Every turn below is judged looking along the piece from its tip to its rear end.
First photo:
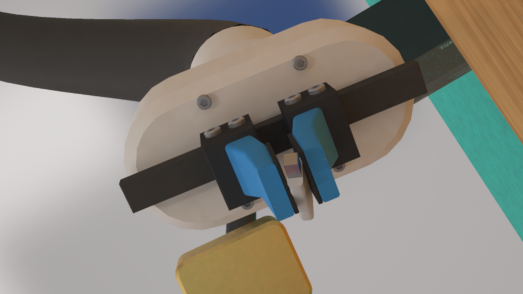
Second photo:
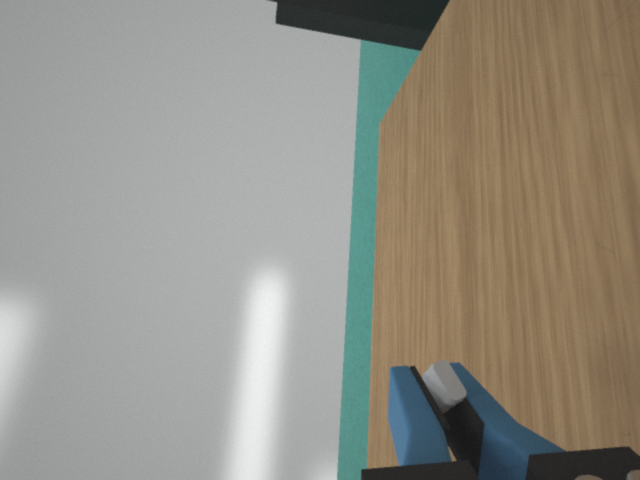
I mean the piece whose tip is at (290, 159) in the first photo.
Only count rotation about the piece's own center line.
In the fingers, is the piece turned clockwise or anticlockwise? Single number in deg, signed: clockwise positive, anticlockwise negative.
19
